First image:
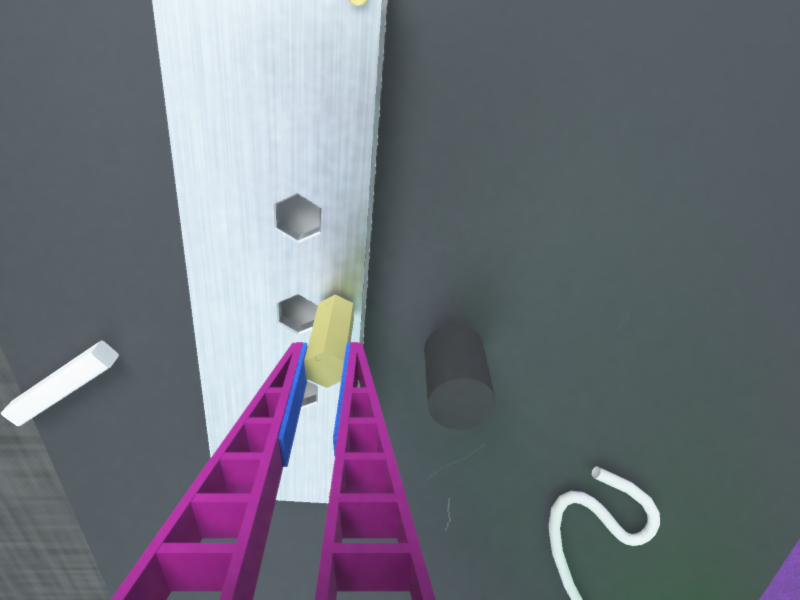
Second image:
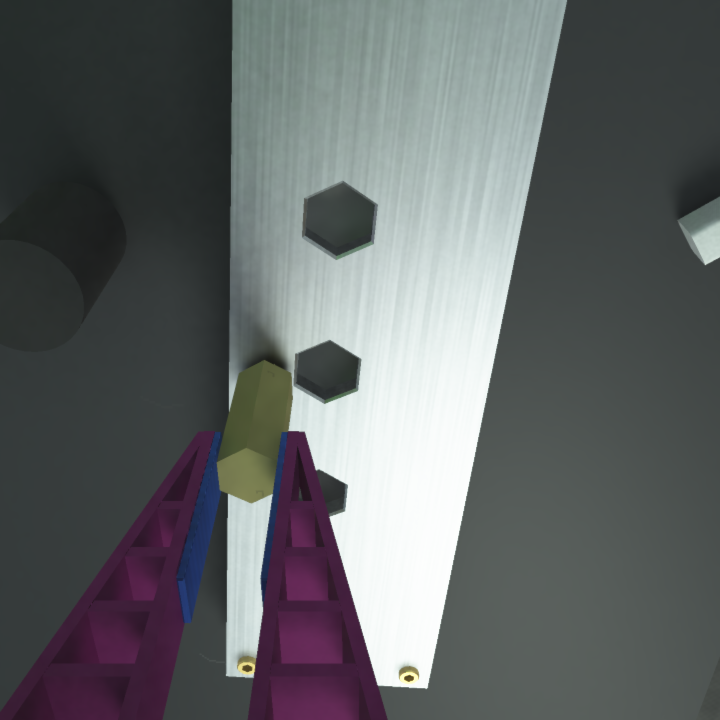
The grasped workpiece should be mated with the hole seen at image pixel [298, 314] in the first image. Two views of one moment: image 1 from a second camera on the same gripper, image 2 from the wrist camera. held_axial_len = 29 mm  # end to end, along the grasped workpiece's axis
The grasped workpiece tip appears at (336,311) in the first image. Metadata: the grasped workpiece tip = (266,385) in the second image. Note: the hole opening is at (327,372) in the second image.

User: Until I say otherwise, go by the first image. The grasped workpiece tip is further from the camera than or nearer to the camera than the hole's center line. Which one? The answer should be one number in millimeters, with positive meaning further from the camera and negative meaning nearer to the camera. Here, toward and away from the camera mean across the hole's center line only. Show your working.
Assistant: The first image: tip at (336,311), hole at (298,314)
The second image: tip at (266,385), hole at (327,372)
Let g be the gap along the axis, d the offset away from the first image's camera, and s the offset to the right in the first image
s ≈ 11.1 mm
In the first image it looks -4.2 mm out along the axis: 0.56 g + 0.83 d - 0.05 s = -4.2
In the second image it looks 3.5 mm out along the axis: 0.52 g - 0.84 d - 0.17 s = 3.5
Solving: g = 1.6 mm, d = -5.4 mm
Final answer: -5.4
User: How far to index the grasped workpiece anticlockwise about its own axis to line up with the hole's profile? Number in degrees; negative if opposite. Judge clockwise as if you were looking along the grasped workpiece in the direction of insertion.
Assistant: -5
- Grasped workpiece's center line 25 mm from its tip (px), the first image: (326,361)
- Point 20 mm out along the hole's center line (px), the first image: (286,353)
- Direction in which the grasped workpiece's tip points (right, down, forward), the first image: [0.00, -0.52, 0.86]
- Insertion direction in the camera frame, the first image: [0.00, -0.52, 0.86]
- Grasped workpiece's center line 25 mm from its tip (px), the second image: (251,463)
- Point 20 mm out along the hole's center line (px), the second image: (322,431)
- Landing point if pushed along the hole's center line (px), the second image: (266,381)
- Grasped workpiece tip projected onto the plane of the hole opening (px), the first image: (336,308)
